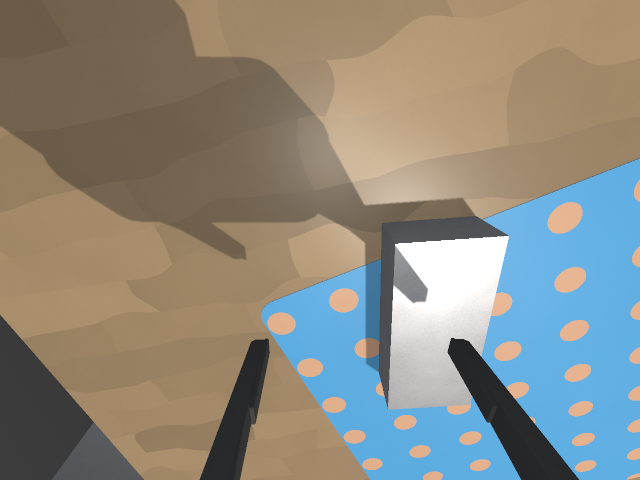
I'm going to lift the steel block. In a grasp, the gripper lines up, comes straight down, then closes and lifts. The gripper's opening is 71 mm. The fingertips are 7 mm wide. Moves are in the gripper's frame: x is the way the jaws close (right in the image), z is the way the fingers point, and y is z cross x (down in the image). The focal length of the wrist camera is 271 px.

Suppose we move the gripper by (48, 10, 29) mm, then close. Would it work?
Yes
